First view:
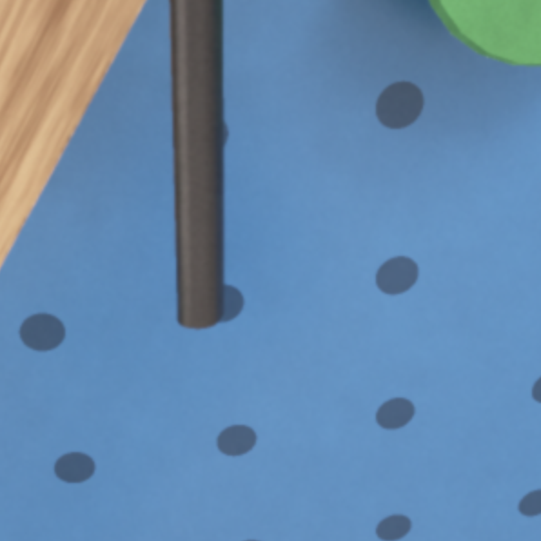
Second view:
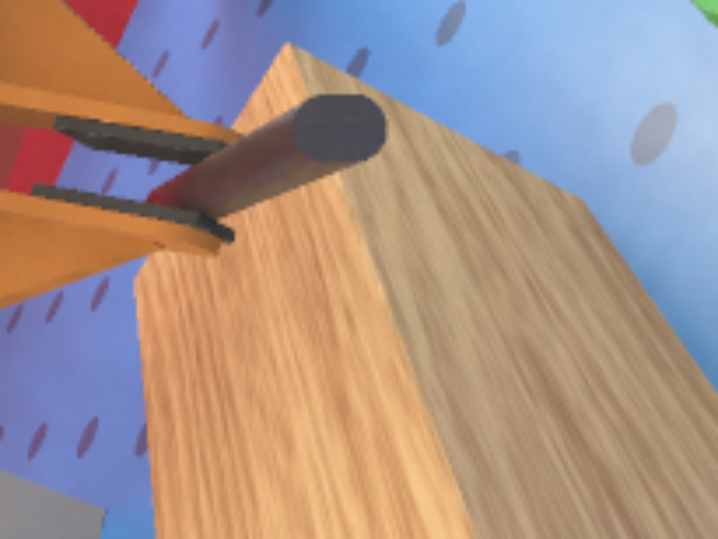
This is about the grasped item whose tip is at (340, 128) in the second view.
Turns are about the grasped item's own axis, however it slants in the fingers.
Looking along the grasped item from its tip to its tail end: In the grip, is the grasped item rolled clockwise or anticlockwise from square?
anticlockwise

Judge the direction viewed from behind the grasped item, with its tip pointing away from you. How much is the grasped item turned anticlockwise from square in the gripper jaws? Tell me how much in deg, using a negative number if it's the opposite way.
-19

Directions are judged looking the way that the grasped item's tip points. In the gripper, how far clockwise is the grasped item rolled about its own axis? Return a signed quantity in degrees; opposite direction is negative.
19

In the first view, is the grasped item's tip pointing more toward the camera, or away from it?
away

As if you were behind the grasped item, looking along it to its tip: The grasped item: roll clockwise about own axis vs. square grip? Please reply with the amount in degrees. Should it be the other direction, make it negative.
19
